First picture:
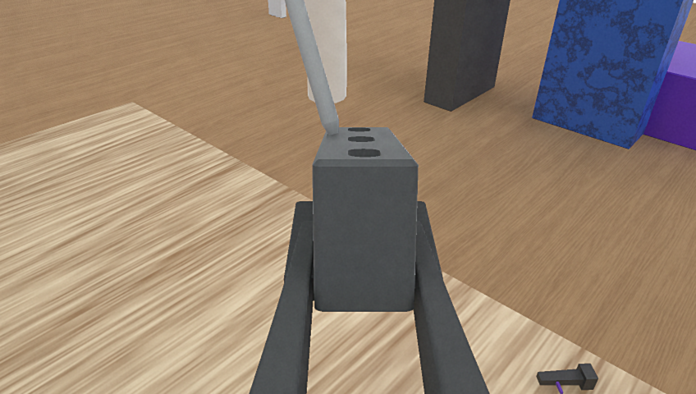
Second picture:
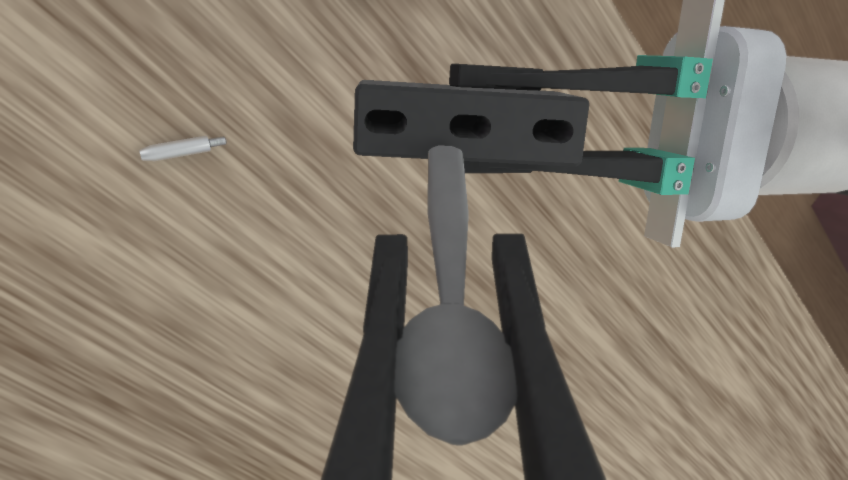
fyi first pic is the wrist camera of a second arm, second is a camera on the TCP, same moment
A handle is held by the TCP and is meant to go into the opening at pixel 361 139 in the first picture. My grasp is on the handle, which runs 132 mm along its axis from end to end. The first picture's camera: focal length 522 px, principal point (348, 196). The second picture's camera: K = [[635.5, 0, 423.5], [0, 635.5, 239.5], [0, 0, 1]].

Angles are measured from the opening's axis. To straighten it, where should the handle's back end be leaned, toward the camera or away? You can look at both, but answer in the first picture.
It should be leaned toward the camera.
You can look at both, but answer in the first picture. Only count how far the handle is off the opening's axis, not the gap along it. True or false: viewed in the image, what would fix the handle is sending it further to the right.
True
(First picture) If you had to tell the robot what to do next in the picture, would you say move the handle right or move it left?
I'd say move it right.
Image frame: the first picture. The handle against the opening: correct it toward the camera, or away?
toward the camera
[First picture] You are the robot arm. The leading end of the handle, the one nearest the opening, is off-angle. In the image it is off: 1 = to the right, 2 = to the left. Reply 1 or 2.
1
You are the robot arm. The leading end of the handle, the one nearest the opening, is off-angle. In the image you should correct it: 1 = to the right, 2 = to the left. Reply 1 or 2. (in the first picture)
2
